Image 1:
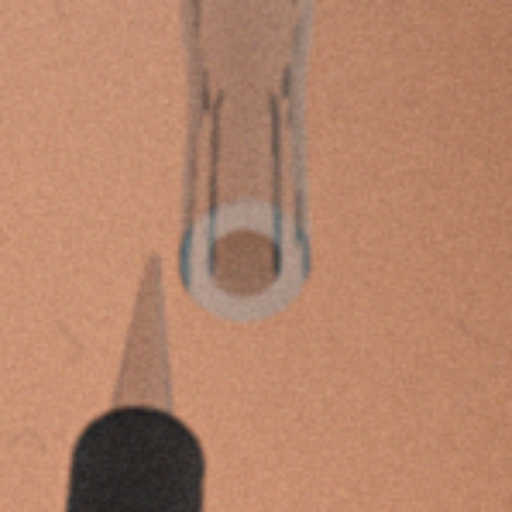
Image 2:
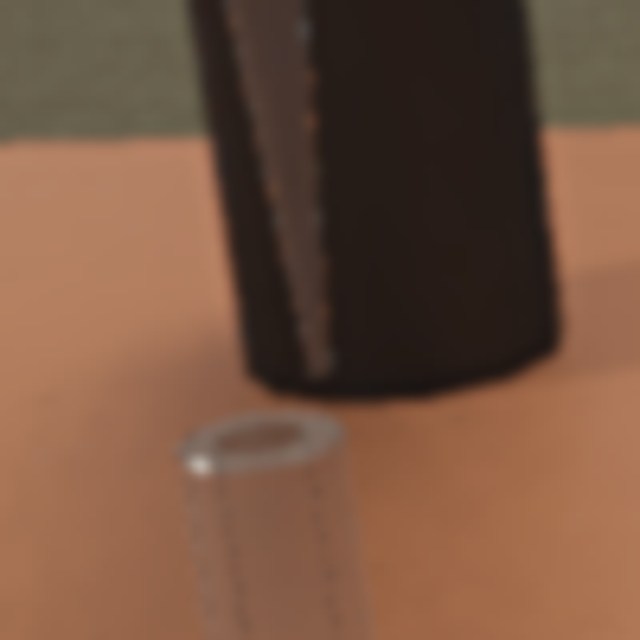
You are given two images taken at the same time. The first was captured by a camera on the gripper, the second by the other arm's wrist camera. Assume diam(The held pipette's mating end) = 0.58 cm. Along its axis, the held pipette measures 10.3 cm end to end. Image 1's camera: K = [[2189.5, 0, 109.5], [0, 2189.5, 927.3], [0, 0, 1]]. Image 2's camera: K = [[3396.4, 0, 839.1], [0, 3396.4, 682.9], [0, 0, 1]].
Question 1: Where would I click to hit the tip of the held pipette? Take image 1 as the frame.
(153, 259)

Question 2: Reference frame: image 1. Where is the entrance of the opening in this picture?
(244, 263)

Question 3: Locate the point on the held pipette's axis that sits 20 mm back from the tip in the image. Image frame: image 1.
(144, 380)

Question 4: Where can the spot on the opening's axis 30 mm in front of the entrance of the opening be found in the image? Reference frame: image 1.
(242, 445)

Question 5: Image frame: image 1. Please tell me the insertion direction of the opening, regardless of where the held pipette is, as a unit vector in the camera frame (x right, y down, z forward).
[0.05, -0.69, 0.72]

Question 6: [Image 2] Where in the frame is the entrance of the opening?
(260, 437)

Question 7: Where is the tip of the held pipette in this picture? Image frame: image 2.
(320, 371)

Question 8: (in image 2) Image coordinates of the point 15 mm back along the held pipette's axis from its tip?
(288, 157)

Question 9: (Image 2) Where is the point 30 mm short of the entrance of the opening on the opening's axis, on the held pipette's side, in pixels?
(193, 15)

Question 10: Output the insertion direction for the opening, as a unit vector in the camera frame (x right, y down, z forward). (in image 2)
[0.08, 0.91, 0.41]

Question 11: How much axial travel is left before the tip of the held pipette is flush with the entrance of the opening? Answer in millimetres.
6.5 mm

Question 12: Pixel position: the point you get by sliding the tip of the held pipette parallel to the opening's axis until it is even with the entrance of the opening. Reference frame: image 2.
(333, 461)

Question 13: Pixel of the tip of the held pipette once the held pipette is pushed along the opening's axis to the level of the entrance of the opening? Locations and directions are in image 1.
(155, 224)

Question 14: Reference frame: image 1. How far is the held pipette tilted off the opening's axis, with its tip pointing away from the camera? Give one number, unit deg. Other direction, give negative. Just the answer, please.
0.0

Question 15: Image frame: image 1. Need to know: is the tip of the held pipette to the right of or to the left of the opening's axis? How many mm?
7.9 mm left

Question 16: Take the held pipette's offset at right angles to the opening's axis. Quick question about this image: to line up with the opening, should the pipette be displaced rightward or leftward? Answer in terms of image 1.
It should be displaced rightward.

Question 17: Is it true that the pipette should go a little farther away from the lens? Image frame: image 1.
Yes

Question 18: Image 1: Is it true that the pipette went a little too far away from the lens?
No

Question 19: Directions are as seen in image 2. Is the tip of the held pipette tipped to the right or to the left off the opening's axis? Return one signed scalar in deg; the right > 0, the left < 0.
0.0

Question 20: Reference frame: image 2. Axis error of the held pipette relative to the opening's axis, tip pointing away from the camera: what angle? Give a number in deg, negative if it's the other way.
0.0

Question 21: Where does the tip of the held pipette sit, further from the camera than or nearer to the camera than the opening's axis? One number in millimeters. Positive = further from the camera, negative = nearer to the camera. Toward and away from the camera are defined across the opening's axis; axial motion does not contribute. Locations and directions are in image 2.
-7.1

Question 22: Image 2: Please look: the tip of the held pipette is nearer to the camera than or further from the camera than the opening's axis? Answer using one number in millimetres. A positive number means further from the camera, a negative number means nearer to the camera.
-7.1
